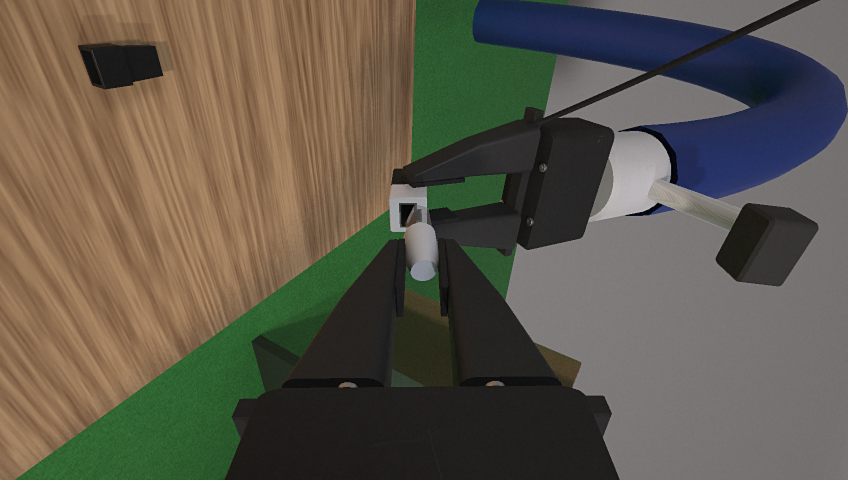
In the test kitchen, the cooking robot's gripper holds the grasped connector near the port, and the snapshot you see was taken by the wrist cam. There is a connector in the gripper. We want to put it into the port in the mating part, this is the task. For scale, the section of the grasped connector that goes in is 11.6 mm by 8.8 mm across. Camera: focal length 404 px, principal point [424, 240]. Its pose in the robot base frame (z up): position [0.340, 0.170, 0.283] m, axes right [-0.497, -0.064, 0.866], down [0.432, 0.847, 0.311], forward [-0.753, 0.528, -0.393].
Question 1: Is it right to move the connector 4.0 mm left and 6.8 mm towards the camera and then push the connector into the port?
Not yet. That move goes the wrong way. Swing the connector's rear end 5.1° left and 5.8° towards the camera, pivoting on its leading end. Roll it 24.2° counterclockwise, as seen from its rear end. Move the connector 4.0 mm left and 6.8 mm away from the camera. Then push it straight in.
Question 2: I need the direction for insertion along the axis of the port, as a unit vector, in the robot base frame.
[-0.86, 0.00, -0.50]
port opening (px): [408, 215]
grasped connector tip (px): [416, 215]
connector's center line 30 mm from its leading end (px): [422, 257]
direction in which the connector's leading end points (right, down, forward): [-0.09, -0.61, 0.78]
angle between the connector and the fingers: 7.7°
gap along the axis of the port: 12.3 mm
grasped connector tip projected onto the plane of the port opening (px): [416, 203]
